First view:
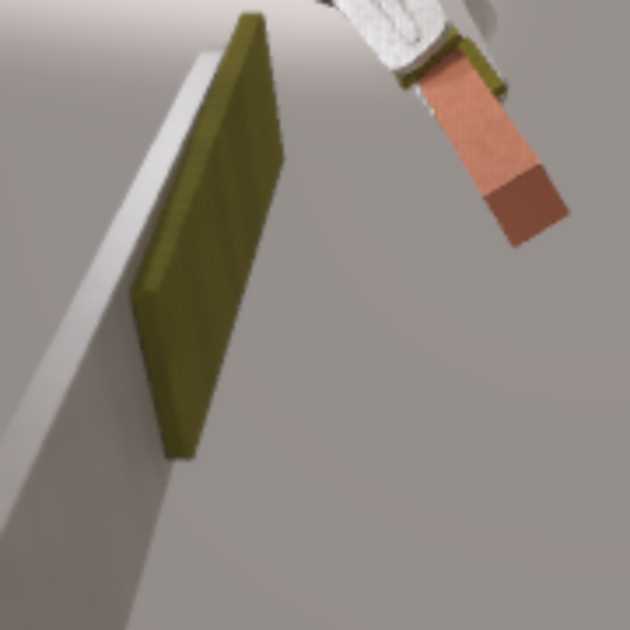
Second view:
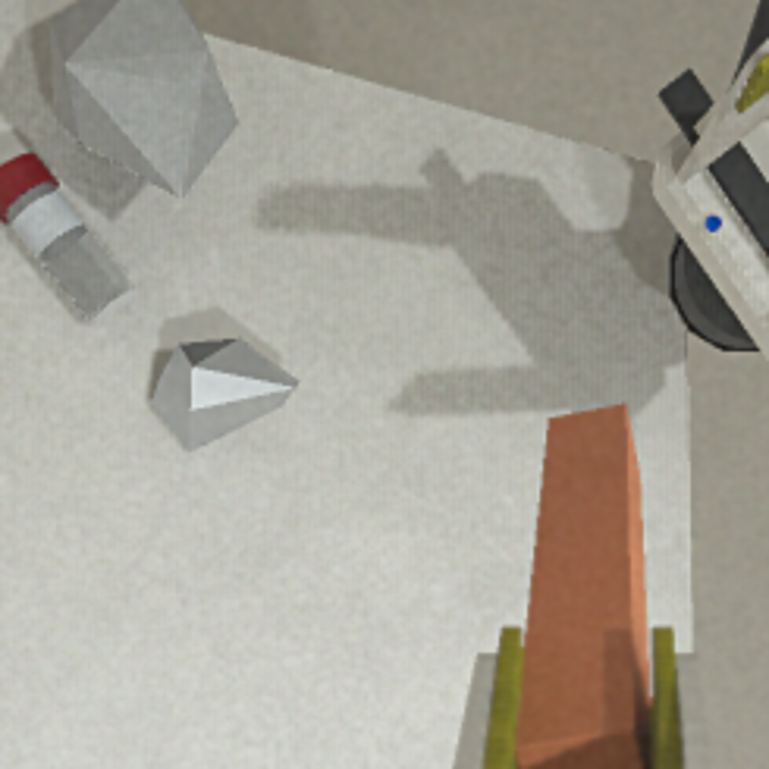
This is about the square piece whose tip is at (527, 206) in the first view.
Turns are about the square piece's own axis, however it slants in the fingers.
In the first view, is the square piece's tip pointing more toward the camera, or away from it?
Toward
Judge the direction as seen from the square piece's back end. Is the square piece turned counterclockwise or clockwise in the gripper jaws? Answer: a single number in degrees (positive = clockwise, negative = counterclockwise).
-11
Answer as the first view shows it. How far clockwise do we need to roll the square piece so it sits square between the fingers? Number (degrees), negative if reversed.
-11
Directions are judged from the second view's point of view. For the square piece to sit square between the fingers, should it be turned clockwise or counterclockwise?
Clockwise
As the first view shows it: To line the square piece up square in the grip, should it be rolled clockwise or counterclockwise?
Counterclockwise
